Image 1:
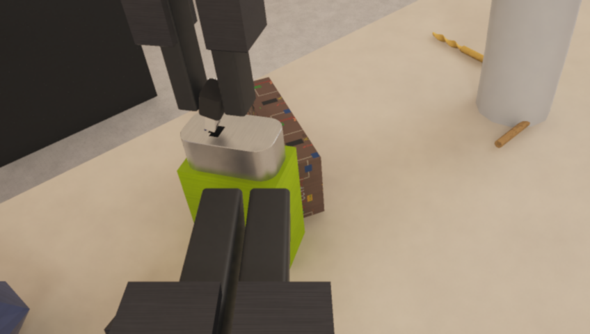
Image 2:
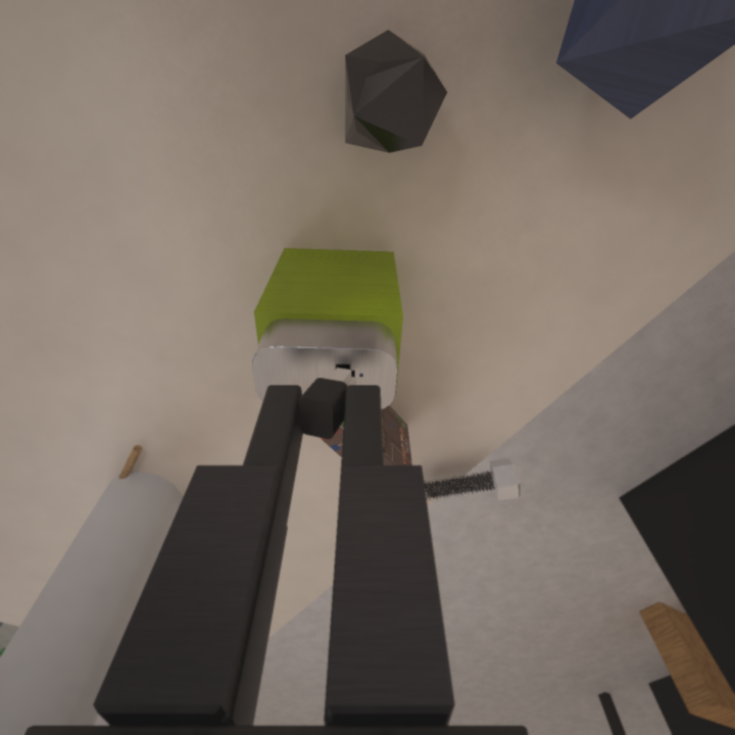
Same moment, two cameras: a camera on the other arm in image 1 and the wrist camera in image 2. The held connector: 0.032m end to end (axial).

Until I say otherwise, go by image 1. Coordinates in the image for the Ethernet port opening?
[217, 131]
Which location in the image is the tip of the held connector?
[212, 124]
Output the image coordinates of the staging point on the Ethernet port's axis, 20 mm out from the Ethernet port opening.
[211, 106]
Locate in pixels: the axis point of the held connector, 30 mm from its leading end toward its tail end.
[214, 92]
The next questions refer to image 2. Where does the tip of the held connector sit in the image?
[344, 380]
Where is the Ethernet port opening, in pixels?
[342, 374]
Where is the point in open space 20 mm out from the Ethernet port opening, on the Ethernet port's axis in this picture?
[340, 402]
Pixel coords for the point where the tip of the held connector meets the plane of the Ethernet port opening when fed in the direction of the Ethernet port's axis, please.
[345, 372]
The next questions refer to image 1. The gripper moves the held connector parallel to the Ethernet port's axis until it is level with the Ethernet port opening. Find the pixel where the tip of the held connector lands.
[214, 132]
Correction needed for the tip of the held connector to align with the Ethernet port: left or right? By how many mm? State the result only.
Right, 1.6 mm
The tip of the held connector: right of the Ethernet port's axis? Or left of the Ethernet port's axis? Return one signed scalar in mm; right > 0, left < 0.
-1.6
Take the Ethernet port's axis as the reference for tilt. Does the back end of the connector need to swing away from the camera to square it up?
Yes
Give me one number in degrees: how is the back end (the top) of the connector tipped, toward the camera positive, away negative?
+16°
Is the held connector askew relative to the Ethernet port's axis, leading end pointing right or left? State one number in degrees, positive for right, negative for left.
-11
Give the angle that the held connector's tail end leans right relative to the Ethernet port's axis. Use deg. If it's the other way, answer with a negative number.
+11
